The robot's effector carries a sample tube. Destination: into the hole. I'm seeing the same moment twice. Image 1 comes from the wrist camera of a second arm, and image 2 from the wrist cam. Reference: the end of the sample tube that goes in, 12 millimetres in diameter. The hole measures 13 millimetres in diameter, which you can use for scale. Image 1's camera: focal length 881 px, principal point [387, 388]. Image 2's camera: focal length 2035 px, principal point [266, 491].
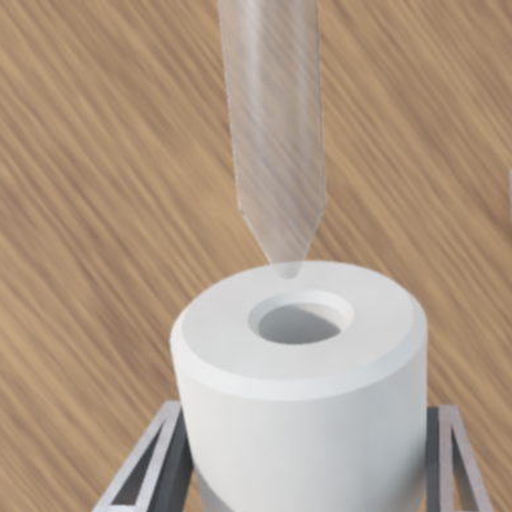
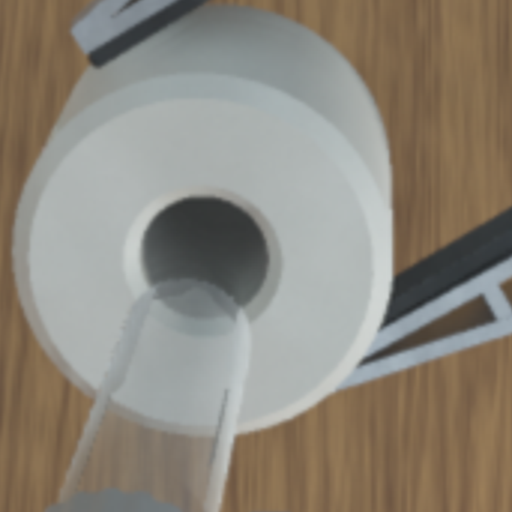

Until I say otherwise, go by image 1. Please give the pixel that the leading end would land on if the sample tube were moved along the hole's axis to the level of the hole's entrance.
[291, 312]

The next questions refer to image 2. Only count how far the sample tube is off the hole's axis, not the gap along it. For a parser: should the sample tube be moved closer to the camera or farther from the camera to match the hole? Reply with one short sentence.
It should be moved closer to the camera.

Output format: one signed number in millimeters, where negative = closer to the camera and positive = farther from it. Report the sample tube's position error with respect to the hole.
1.7

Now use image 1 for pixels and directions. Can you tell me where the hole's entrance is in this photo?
[300, 316]

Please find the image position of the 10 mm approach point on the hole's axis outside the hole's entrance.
[295, 255]

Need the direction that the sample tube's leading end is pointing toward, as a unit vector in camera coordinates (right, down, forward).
[0.00, 0.82, 0.58]

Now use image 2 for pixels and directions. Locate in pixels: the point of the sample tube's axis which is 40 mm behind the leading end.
[150, 469]

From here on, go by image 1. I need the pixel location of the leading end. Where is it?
[287, 274]

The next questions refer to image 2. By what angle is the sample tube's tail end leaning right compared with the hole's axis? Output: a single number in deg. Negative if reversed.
-1.2

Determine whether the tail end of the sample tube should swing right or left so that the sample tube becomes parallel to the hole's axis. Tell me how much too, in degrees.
Right, 1.2 deg

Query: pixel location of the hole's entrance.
[202, 262]

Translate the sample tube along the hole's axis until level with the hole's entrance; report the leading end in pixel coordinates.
[202, 279]

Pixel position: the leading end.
[197, 302]
